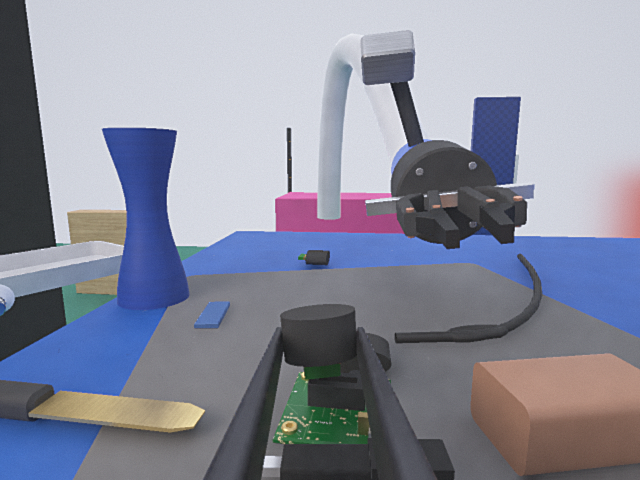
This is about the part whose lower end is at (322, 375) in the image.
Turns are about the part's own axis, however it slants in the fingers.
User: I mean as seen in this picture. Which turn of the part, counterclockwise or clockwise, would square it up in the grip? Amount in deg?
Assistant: Clockwise, 5 deg

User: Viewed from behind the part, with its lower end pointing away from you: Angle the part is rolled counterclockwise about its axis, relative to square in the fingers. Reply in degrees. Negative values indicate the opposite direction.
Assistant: 5

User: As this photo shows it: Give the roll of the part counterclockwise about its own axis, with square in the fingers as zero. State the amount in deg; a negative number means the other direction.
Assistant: 5

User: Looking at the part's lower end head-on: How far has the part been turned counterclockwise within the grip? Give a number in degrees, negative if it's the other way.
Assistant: -5
